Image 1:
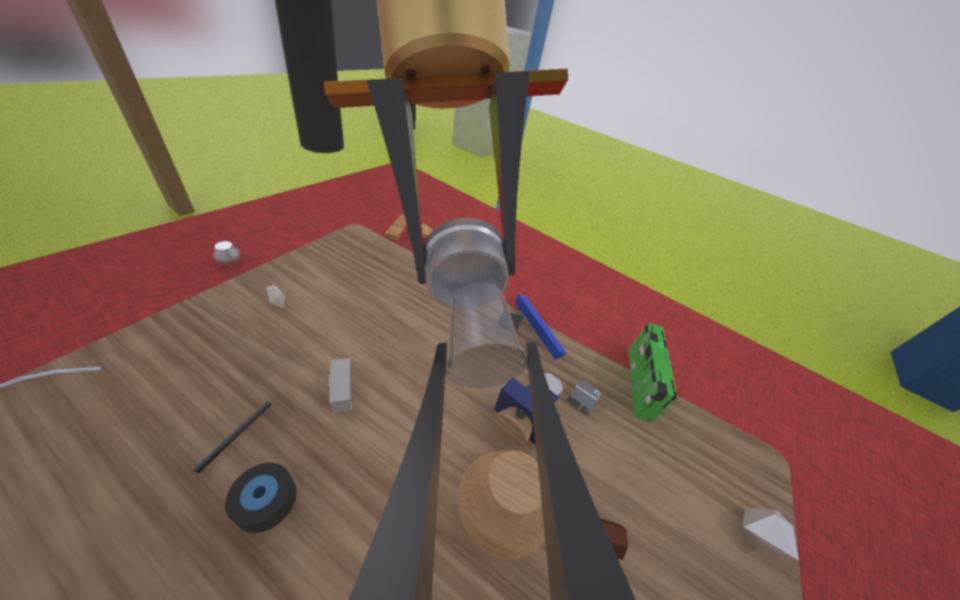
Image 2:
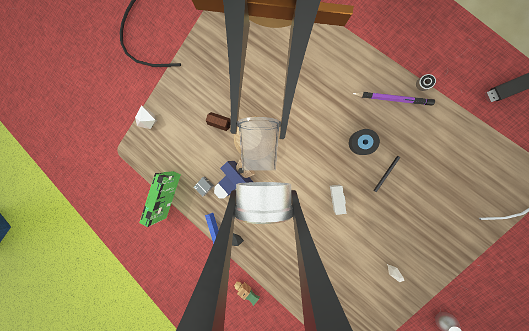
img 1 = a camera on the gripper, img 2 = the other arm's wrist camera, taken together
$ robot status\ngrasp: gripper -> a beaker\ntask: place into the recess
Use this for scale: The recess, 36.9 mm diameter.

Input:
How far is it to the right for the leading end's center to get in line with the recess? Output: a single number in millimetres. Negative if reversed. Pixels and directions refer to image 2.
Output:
+3.5

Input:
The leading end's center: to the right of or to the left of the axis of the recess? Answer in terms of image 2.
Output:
Left

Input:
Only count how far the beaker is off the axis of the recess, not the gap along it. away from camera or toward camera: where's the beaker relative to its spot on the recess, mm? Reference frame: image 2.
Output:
away from camera, 3.3 mm

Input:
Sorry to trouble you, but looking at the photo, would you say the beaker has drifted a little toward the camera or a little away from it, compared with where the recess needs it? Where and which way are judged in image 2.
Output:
away
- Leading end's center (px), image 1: [477, 301]
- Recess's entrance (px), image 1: [468, 282]
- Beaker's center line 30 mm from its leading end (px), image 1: [485, 354]
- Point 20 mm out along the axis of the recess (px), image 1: [472, 314]
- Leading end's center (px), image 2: [259, 170]
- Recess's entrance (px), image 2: [263, 183]
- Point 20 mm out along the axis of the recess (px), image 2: [263, 156]
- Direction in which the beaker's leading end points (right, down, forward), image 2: [0.00, 1.00, -0.02]
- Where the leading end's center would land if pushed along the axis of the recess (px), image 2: [259, 183]
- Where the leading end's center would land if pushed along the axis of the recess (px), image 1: [475, 286]
